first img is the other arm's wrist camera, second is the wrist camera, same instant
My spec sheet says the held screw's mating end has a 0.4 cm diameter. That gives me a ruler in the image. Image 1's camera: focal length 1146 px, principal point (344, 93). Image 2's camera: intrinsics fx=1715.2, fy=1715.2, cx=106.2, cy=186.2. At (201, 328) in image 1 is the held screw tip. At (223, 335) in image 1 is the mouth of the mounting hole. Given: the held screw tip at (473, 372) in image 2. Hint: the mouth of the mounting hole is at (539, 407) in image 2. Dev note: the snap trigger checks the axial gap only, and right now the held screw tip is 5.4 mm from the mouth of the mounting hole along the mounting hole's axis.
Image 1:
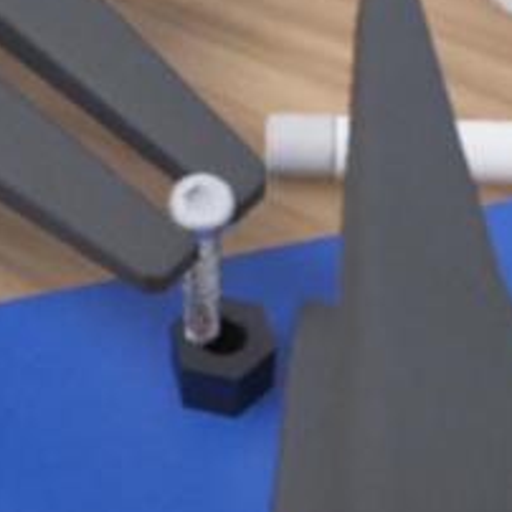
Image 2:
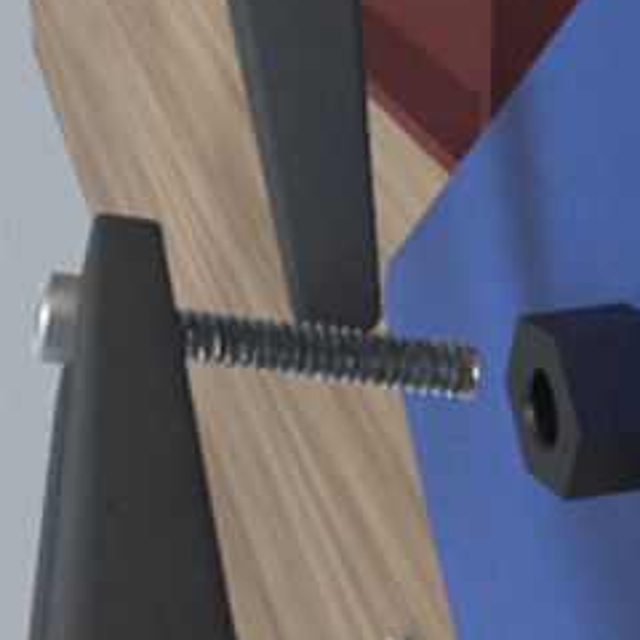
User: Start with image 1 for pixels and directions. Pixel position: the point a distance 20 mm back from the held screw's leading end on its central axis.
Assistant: (201, 250)

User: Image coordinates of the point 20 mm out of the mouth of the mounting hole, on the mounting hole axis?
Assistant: (225, 223)

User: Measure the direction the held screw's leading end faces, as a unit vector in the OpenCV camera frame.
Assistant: [-0.10, 0.57, 0.81]

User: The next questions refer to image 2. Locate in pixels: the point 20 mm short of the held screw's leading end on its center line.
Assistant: (191, 335)

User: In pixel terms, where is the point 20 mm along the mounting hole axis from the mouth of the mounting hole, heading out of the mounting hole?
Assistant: (267, 445)

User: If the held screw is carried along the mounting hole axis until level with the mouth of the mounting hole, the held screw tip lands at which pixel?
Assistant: (546, 362)

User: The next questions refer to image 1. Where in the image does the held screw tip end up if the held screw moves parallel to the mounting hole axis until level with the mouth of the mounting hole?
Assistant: (201, 356)

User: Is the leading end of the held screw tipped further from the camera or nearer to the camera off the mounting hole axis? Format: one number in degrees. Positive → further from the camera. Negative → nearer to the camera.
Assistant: +15

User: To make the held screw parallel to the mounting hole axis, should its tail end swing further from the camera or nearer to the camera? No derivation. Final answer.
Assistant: further

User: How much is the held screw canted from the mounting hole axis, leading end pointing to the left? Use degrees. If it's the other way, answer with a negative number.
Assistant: 0

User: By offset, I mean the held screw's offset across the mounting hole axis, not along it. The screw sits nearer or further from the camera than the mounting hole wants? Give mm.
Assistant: Nearer, 3.2 mm.
